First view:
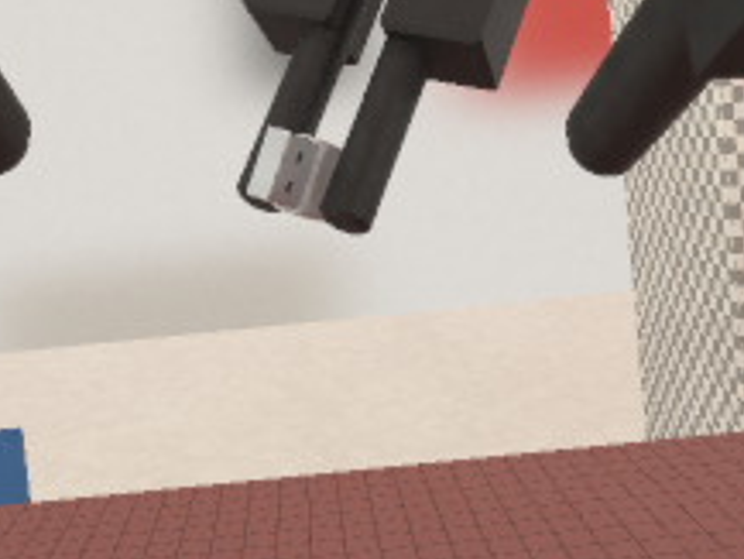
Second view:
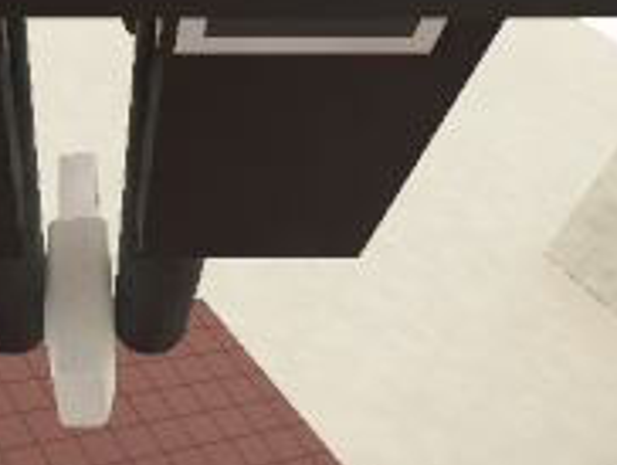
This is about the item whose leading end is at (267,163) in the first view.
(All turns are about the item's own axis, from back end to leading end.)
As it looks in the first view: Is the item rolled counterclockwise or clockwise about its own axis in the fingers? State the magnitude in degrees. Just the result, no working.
5° clockwise

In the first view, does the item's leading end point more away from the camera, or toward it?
Toward

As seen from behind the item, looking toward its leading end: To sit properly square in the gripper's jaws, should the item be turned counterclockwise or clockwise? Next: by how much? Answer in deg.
5° clockwise
